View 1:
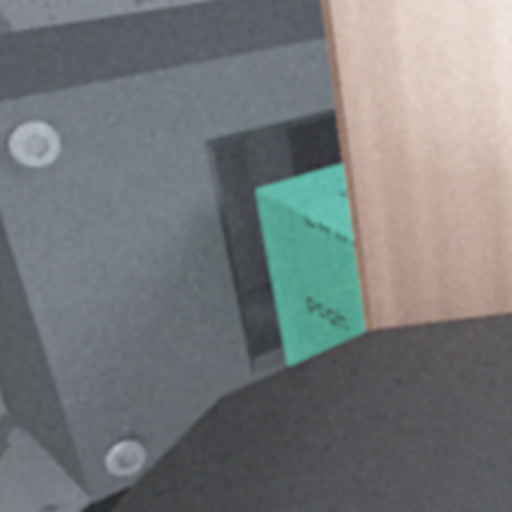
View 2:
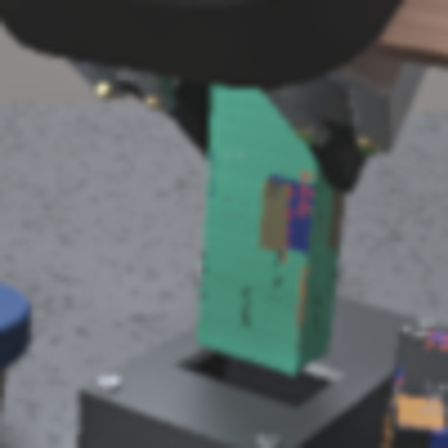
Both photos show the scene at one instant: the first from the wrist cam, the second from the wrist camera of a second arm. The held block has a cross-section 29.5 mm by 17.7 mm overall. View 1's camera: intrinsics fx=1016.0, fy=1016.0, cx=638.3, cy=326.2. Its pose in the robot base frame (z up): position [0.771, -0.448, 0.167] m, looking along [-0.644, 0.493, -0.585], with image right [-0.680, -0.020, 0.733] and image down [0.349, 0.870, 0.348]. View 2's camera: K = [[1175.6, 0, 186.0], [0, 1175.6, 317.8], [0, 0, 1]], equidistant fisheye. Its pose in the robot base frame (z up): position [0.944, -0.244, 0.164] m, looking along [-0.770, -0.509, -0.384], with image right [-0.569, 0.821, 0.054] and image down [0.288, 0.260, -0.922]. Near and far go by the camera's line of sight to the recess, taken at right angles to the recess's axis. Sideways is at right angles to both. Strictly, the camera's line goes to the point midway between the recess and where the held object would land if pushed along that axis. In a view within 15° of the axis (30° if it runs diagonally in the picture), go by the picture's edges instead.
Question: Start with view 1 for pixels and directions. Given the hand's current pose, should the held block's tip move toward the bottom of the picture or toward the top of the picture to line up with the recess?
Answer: up
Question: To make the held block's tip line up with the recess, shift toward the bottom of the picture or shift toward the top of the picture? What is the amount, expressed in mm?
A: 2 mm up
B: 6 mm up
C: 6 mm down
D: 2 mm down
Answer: A
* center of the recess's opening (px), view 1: (309, 238)
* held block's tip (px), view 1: (325, 265)
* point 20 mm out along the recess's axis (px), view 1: (385, 280)
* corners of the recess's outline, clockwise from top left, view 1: (218, 149), (358, 113), (383, 311), (260, 361)
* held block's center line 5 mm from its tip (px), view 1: (344, 275)
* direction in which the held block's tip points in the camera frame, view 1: [-0.74, -0.35, 0.58]
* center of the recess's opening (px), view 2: (259, 370)
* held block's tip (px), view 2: (262, 349)
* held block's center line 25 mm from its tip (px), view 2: (270, 258)
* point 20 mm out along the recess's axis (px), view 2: (265, 299)
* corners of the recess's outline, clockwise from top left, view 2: (181, 365), (227, 339), (337, 374), (295, 404)
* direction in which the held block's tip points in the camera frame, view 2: [-0.06, 0.92, 0.38]
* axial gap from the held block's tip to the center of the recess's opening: 7 mm
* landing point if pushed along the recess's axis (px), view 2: (260, 374)
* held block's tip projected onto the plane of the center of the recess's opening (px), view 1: (299, 250)
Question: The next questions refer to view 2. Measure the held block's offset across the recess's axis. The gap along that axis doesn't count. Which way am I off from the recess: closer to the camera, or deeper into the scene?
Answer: Closer to the camera.
